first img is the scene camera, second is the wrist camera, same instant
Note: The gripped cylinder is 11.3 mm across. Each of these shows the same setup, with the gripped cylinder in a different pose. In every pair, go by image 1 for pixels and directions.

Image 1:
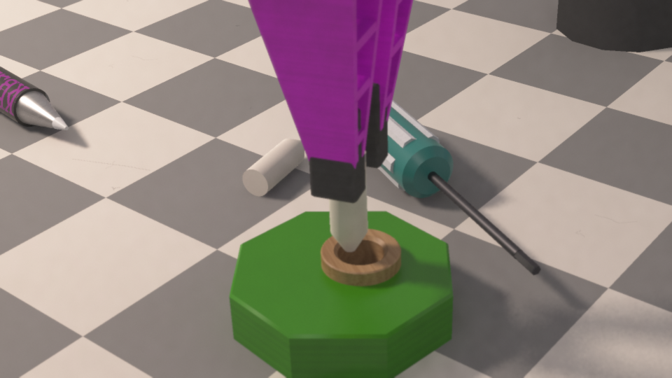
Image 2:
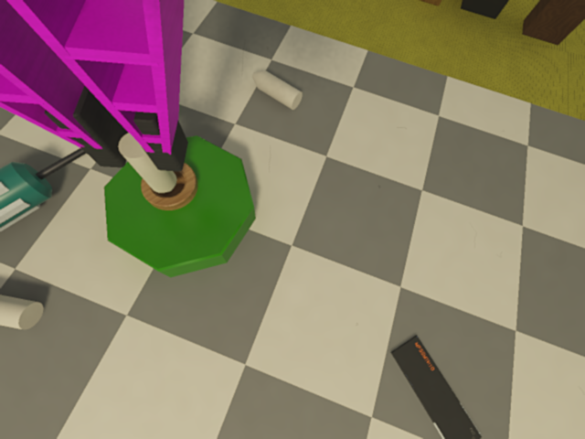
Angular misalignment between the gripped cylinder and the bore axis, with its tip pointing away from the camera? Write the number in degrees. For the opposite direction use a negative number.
0

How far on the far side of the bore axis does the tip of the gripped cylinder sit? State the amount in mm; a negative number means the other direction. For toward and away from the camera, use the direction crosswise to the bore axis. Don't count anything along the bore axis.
0.4

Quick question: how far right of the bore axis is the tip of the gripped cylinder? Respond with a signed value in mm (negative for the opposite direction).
-3.3
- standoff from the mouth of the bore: 0.2 mm

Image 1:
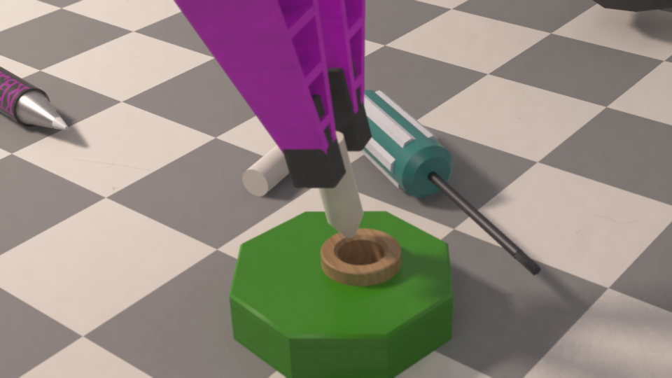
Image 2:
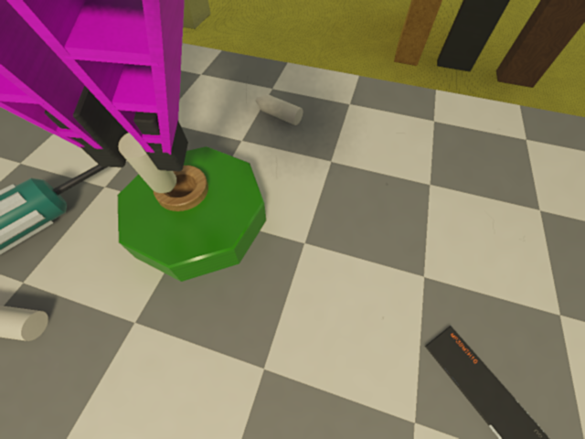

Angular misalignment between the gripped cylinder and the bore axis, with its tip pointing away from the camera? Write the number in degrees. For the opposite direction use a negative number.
-1

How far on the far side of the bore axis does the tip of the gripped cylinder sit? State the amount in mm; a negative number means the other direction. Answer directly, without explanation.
4.9

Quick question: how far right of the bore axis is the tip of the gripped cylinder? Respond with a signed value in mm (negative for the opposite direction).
-3.0
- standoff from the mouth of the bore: 2.3 mm

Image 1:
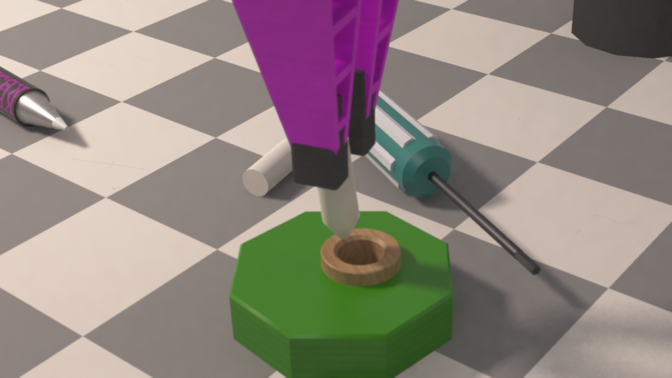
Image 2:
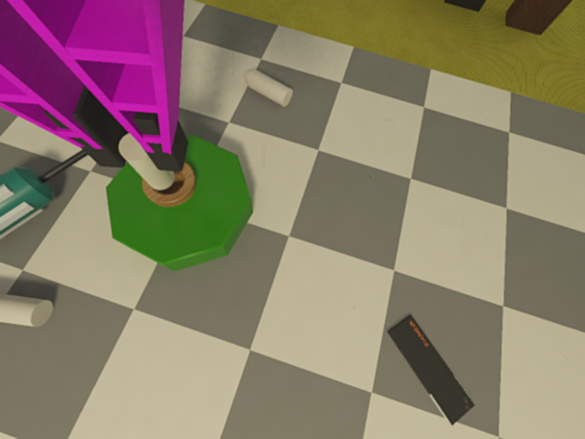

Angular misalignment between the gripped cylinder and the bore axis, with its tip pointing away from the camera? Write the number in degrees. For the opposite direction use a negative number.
1

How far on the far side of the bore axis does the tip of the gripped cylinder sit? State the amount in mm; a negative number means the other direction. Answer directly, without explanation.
0.5

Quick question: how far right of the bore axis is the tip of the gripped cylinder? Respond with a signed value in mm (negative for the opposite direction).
-5.0
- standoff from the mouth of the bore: 4.9 mm
